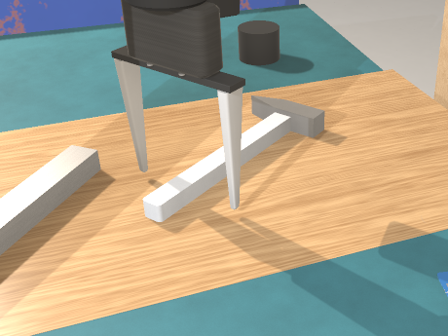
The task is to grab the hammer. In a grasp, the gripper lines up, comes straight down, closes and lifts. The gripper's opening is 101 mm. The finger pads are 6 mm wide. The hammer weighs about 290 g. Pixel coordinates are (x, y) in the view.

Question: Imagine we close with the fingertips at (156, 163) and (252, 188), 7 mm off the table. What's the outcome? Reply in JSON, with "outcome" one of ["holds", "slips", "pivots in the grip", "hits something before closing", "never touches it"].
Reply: {"outcome": "pivots in the grip"}
